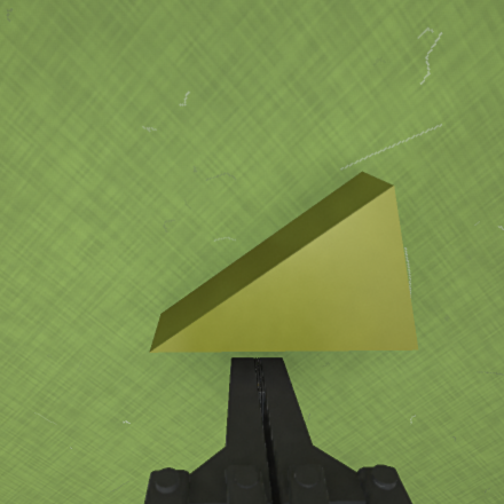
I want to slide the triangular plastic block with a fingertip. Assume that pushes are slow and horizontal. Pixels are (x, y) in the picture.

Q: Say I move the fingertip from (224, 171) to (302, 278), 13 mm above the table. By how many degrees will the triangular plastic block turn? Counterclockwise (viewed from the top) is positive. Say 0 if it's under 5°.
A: 0
